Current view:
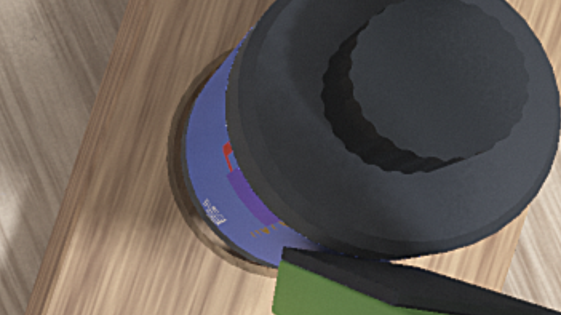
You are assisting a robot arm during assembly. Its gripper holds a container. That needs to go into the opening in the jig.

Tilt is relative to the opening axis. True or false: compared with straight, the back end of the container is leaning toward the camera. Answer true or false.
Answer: true
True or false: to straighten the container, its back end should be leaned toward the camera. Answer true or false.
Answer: false
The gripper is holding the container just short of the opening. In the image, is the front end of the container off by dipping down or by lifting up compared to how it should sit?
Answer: down
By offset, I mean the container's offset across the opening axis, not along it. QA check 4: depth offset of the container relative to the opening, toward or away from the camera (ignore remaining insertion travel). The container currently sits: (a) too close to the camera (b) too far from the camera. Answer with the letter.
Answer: a
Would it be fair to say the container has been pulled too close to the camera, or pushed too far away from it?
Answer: pulled
